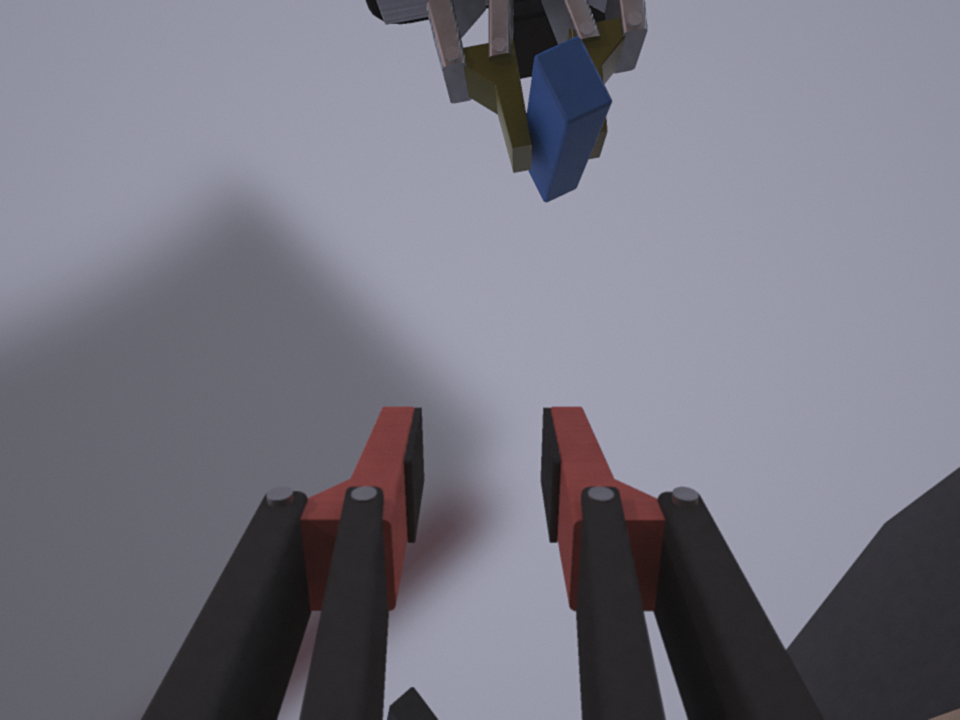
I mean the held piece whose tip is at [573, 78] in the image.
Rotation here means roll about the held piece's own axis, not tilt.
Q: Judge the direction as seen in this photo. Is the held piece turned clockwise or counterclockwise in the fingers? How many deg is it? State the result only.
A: Counterclockwise, 16°
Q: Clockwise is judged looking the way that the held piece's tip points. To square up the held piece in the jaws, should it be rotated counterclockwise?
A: Yes
